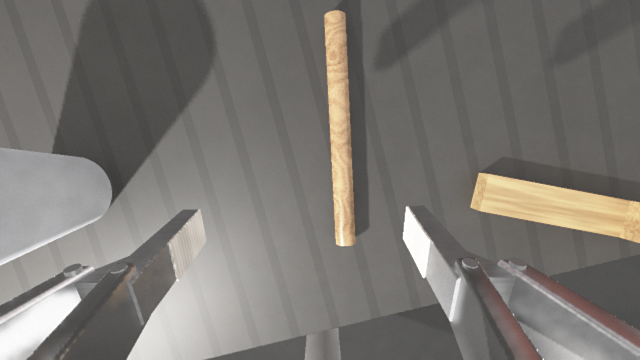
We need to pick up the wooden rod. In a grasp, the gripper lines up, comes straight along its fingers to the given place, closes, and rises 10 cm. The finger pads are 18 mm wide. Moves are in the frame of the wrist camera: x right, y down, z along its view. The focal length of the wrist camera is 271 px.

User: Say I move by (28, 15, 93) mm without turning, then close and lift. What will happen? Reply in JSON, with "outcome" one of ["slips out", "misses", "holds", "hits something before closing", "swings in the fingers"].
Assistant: {"outcome": "holds"}

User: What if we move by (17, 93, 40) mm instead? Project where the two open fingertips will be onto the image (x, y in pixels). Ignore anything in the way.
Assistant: (255, 358) and (411, 357)

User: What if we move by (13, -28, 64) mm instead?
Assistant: (258, 173) and (394, 171)
